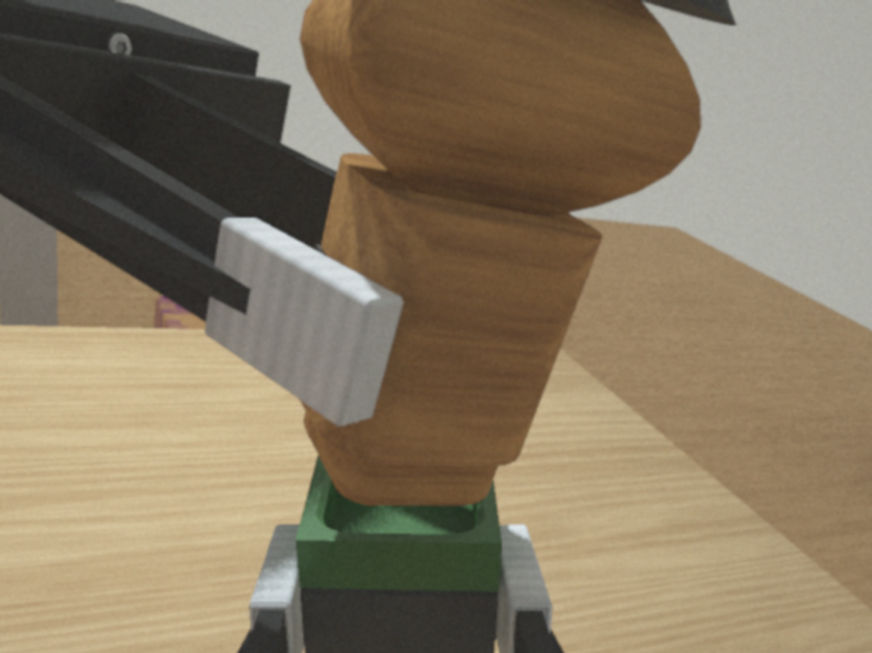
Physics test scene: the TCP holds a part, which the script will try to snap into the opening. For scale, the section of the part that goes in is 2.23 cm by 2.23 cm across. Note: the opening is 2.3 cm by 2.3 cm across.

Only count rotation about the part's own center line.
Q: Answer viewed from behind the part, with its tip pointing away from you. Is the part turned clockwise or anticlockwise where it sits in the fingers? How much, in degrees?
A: 26° clockwise

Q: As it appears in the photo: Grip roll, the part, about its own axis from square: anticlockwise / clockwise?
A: Clockwise

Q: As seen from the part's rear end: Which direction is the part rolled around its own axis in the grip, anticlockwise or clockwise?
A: Clockwise
